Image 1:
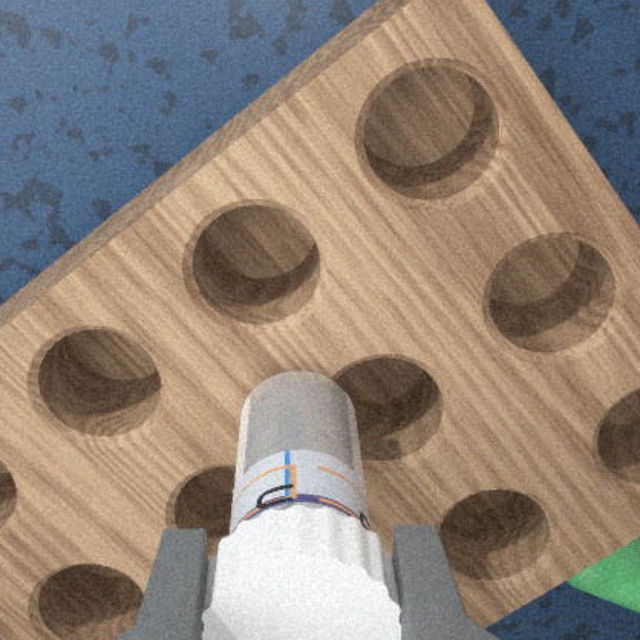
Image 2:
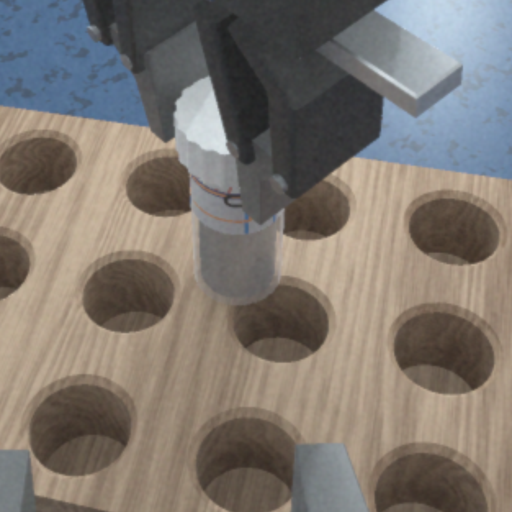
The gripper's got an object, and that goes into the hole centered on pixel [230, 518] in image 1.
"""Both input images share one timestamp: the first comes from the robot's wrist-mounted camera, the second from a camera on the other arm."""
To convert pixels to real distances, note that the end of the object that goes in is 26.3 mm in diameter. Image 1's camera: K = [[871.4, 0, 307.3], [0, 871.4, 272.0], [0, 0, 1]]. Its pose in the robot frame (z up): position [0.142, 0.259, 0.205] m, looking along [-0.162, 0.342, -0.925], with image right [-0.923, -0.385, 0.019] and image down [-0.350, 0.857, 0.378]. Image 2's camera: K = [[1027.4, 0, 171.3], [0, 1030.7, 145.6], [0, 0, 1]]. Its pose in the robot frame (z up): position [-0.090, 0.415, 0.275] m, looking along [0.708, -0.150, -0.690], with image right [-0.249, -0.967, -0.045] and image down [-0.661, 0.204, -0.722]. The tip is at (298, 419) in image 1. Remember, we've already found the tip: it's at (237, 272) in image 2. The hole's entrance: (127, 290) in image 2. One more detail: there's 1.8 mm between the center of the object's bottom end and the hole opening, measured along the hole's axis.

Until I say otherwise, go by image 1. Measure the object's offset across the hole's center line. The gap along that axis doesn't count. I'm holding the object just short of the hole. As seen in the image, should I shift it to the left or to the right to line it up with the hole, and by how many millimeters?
To the left, 14.8 mm
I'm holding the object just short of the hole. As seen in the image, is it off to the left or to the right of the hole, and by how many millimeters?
To the right, 14.8 mm
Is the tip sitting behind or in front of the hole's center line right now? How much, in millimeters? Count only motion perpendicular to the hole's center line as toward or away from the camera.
in front, 30.0 mm
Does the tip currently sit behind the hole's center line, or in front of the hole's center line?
in front
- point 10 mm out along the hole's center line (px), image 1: (228, 546)
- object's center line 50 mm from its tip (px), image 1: (300, 570)
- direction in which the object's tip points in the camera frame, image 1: [-0.02, -0.38, 0.93]
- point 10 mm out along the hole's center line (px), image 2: (125, 269)
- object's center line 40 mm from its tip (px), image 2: (237, 179)
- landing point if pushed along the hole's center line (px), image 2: (237, 276)
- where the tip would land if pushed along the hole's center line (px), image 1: (298, 415)
